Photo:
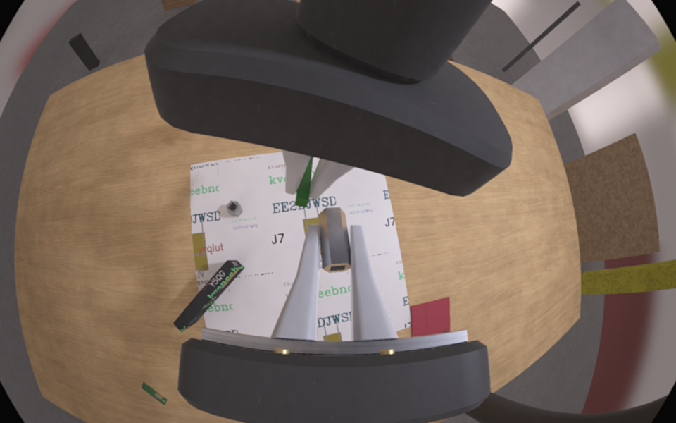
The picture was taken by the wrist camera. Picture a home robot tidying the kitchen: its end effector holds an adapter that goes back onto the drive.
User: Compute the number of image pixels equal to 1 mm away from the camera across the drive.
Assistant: 1.2

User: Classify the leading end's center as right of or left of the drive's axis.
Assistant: Right

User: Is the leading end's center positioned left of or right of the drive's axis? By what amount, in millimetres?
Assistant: Right, 15.5 mm

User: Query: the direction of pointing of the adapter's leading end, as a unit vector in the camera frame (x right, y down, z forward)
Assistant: [-0.11, -0.84, 0.53]

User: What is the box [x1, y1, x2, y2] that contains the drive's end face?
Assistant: [295, 199, 308, 207]

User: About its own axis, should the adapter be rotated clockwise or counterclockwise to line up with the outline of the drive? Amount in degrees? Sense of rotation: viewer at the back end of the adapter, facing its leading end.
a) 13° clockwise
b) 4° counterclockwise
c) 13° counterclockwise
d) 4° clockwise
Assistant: a

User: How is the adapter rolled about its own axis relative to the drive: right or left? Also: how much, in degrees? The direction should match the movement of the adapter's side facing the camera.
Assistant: Left, 13°

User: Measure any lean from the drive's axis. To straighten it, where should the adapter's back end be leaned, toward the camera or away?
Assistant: It should be leaned toward the camera.

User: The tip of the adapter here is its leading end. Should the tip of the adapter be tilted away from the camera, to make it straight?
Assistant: Yes

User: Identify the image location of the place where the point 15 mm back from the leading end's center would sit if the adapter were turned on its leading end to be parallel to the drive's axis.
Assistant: [331, 239]

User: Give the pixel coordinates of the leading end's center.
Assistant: [331, 213]

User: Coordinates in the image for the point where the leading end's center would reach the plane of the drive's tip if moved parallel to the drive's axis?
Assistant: [331, 208]

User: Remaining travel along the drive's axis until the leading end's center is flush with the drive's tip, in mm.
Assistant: 3.0 mm

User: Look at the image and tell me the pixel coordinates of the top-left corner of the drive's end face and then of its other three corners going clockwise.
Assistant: [297, 199], [308, 201], [305, 207], [295, 205]

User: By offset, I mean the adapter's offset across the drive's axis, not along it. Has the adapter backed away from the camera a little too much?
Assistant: Yes

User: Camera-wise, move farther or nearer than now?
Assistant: Nearer

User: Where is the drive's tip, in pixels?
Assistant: [301, 203]
